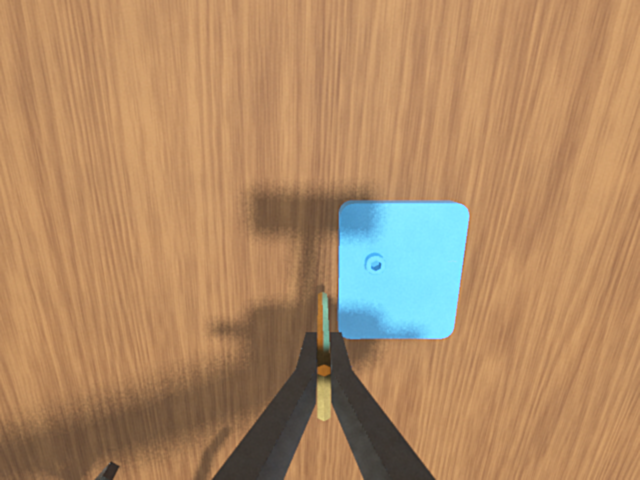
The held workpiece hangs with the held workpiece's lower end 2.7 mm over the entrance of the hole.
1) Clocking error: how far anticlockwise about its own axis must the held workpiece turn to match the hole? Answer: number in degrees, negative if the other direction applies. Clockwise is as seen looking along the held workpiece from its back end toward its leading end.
0
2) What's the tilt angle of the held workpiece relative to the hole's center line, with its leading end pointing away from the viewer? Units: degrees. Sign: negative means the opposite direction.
-6
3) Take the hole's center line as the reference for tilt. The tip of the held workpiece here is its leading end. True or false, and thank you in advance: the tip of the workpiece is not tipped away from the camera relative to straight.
True
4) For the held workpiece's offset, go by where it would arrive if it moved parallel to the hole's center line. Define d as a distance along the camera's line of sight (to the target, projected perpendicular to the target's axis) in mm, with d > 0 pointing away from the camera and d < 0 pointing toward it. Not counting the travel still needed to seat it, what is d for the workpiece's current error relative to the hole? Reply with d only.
10
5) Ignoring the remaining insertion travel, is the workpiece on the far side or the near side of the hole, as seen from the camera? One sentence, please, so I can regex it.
It is on the far side.
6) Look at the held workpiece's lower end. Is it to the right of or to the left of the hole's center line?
Left
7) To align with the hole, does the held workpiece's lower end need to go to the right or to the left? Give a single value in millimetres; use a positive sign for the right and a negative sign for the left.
32
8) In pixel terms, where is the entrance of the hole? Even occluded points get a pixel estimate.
(376,265)
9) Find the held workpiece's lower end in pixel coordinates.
(322,296)
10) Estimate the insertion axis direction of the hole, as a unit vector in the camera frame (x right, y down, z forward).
[-0.01, -0.29, 0.96]
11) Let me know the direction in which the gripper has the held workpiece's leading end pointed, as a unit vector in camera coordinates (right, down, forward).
[-0.01, -0.38, 0.92]
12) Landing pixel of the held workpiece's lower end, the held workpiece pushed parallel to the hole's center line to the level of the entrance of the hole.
(322,293)
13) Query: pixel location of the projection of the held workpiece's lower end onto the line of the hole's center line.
(376,267)
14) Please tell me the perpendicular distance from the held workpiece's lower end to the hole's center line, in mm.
33 mm
